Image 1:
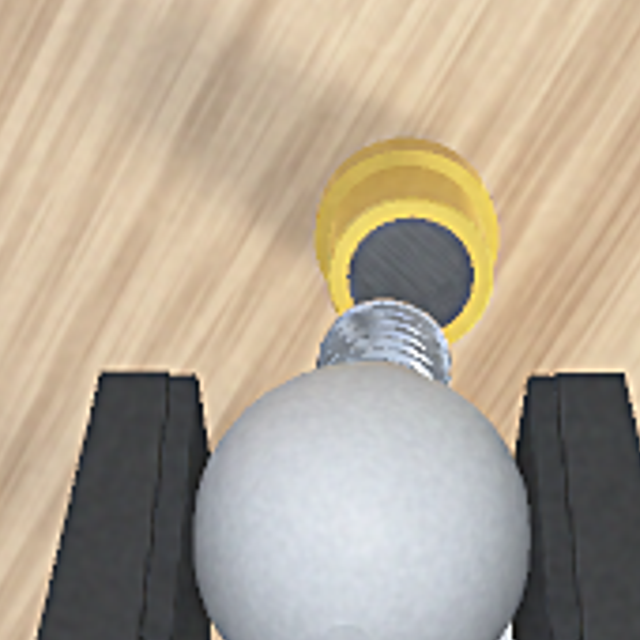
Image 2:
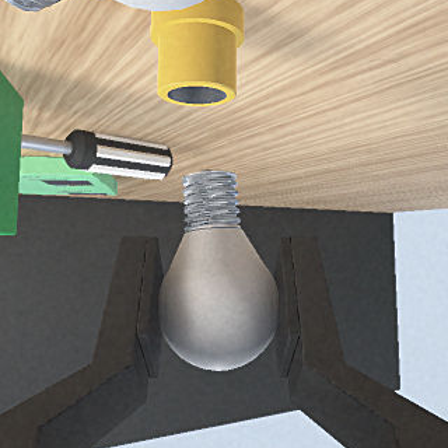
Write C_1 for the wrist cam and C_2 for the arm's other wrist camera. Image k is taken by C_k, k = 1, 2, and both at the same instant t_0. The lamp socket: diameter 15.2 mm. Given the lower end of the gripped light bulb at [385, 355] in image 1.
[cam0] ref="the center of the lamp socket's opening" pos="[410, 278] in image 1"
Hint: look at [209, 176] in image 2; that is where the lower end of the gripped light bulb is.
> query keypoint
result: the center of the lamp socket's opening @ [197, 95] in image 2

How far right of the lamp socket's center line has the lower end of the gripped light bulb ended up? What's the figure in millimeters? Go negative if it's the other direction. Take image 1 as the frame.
-3
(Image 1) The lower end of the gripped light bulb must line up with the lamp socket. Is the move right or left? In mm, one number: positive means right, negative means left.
3
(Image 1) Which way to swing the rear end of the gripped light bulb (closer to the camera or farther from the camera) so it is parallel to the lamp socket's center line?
Closer
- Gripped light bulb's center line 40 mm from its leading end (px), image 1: [352, 602]
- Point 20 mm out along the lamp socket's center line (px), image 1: [416, 340]
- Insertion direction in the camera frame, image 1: [-0.01, -0.29, 0.96]
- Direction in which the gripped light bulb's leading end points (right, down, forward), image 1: [0.07, -0.39, 0.92]
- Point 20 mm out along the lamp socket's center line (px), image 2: [196, 173]
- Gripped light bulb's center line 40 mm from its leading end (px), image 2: [221, 345]
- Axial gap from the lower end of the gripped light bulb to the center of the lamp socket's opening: 21 mm
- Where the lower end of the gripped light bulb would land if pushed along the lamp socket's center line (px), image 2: [209, 94]
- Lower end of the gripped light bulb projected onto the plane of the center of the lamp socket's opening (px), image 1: [383, 288]
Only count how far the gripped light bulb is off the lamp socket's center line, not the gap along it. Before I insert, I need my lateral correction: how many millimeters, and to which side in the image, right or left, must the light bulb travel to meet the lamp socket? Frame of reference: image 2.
3 mm, left
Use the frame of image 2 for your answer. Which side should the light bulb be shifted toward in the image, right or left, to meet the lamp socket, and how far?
Left, 3 mm
